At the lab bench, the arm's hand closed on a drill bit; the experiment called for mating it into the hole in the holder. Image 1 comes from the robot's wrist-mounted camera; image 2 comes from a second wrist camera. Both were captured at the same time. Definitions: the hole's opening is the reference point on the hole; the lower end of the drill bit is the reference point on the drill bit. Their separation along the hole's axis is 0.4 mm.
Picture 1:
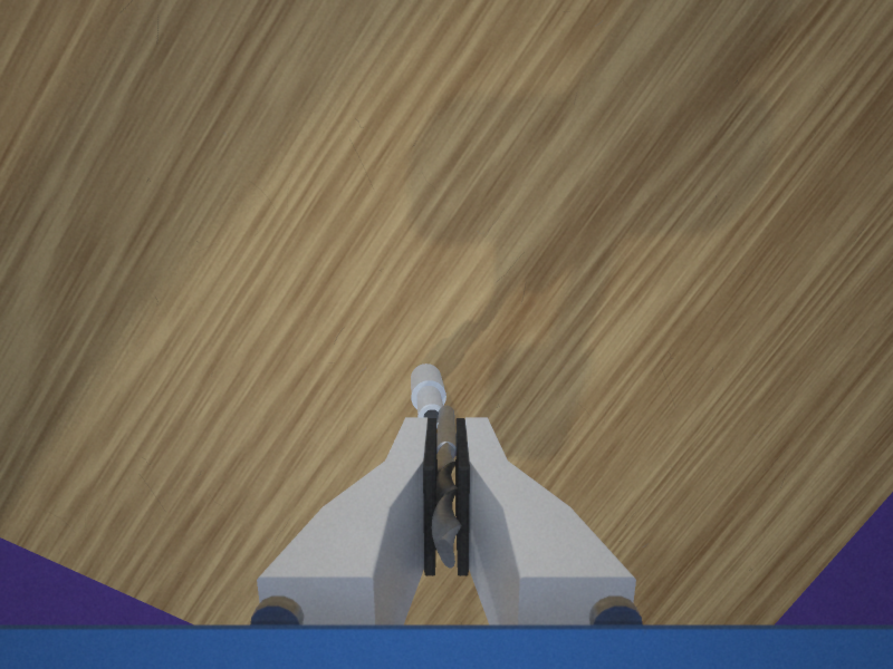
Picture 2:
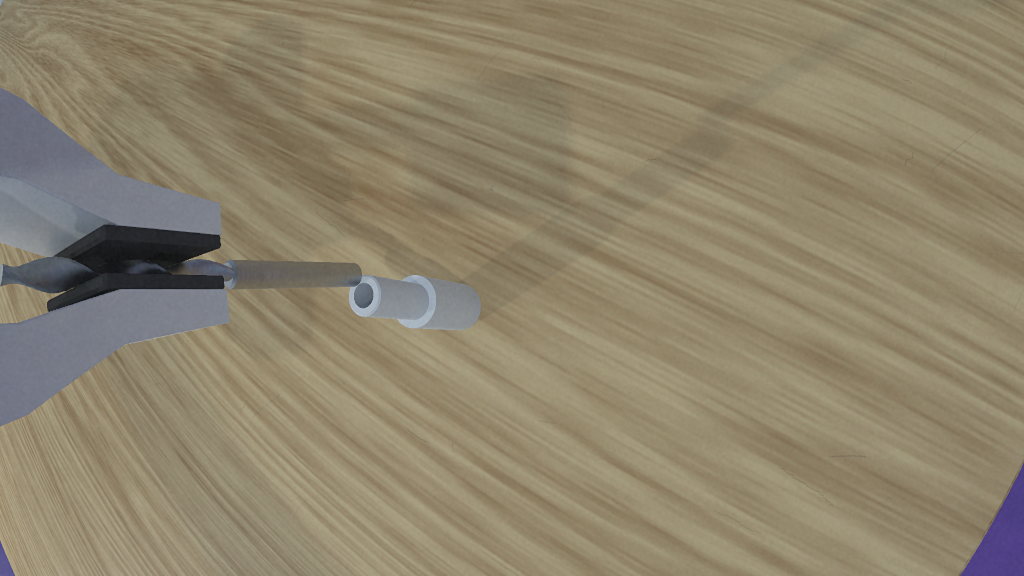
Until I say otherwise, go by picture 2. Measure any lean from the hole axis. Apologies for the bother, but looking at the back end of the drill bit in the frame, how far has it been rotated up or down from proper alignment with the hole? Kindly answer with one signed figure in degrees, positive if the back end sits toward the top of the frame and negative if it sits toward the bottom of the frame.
-6°

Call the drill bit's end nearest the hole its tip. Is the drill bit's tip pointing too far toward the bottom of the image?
No

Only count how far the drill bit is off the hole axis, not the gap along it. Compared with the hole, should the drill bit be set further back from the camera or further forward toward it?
Further forward

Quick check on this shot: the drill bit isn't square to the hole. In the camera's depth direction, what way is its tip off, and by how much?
Toward the camera, 3°

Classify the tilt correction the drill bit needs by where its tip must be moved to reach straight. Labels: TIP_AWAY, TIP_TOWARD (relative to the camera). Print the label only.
TIP_AWAY
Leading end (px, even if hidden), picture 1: (446, 412)
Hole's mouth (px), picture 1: (431, 417)
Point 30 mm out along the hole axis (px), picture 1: (438, 461)
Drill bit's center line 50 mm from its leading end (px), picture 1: (446, 482)
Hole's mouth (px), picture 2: (363, 295)
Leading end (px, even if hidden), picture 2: (354, 274)
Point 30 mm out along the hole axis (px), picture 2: (258, 282)
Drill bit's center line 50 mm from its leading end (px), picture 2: (144, 274)
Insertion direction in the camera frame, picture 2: [0.40, 0.09, 0.91]
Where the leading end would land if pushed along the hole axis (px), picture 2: (356, 275)
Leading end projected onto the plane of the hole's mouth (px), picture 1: (446, 412)
